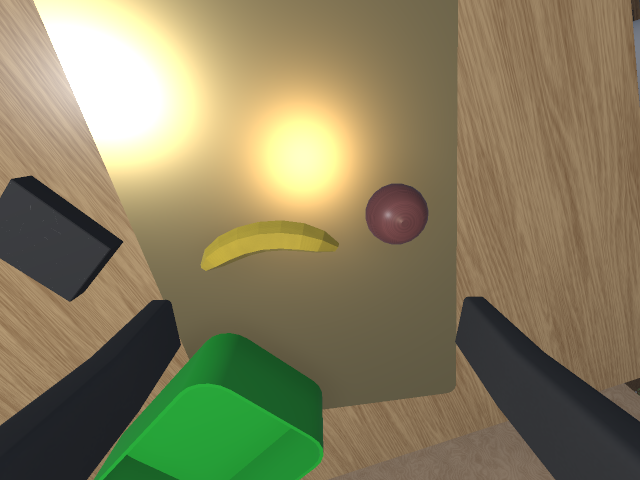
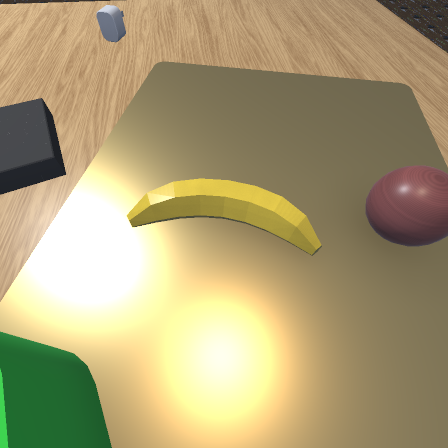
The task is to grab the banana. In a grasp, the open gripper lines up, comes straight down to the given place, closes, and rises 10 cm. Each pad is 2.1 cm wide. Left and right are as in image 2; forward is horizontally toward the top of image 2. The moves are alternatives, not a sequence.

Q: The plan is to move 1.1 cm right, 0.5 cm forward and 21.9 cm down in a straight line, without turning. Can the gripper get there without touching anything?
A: No.

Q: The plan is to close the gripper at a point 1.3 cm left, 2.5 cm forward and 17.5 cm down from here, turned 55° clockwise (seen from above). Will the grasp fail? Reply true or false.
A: true

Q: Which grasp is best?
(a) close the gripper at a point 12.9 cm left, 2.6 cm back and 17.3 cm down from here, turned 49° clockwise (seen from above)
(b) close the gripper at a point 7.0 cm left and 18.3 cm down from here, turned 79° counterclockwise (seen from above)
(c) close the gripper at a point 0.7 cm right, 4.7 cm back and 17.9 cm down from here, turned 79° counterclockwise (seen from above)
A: (b)

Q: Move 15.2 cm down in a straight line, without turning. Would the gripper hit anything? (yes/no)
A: yes

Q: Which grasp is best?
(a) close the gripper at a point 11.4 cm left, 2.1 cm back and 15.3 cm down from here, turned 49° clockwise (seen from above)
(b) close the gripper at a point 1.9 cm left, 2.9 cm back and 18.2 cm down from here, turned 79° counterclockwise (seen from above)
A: (b)

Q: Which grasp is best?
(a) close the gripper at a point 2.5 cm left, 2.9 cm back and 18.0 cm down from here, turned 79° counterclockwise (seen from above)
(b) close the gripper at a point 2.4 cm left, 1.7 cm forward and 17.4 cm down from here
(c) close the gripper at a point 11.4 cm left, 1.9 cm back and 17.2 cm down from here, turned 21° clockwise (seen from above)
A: (a)

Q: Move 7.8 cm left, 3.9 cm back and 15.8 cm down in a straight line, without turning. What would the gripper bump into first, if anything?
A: Nothing
